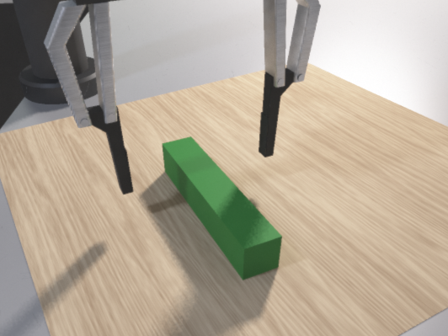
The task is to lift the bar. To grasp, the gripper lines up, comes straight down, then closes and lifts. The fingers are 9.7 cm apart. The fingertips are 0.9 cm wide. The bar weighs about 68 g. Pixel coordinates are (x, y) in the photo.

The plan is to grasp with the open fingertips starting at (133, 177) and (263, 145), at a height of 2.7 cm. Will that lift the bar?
No
